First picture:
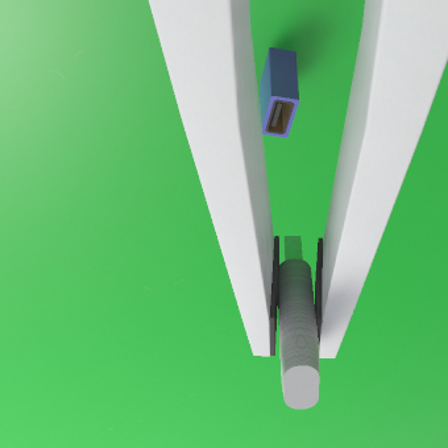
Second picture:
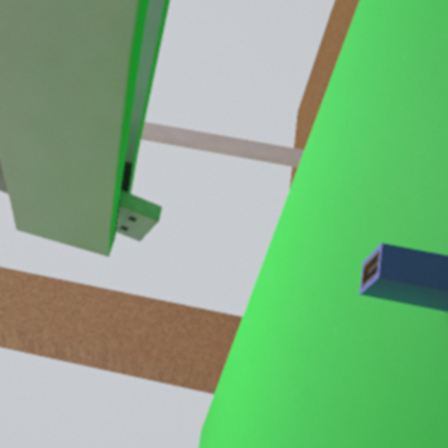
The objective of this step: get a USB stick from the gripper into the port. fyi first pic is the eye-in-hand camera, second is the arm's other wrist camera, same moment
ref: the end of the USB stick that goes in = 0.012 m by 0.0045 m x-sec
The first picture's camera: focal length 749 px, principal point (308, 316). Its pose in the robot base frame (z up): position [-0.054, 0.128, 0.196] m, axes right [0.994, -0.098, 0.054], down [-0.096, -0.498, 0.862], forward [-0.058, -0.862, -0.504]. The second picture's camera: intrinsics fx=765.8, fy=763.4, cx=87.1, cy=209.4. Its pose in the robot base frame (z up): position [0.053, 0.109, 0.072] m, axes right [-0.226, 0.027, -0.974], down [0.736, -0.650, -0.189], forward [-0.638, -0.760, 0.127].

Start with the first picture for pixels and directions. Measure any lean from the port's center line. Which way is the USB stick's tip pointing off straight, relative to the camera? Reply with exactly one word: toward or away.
away
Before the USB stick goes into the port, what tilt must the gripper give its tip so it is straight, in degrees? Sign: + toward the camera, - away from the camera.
+19.8°
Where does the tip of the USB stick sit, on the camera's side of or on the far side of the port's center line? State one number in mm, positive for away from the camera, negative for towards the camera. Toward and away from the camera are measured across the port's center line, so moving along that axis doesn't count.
-3.5
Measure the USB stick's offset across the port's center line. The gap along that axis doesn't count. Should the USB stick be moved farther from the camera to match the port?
Yes
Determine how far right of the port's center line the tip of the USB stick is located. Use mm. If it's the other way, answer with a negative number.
1.7
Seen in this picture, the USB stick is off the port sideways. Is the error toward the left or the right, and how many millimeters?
Toward the right, 1.7 mm
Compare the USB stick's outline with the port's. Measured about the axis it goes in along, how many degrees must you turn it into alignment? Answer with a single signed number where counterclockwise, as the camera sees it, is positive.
-12.7 degrees
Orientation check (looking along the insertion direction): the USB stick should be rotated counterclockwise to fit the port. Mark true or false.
False
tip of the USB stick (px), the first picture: (292, 254)
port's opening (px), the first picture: (279, 117)
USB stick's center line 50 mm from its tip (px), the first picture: (301, 387)
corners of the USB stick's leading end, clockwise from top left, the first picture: (283, 235), (300, 235), (300, 272), (284, 272)
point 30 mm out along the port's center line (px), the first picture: (283, 193)
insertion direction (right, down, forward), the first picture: [-0.05, -0.86, 0.50]
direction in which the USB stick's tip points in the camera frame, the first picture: [-0.06, -0.64, 0.77]
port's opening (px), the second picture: (370, 269)
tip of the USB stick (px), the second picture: (151, 224)
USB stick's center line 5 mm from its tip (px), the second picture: (132, 217)
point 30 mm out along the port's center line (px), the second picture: (246, 245)
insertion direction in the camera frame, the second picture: [0.97, 0.19, -0.13]
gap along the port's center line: 53.8 mm
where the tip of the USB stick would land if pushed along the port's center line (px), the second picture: (374, 267)
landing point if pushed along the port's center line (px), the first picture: (284, 108)
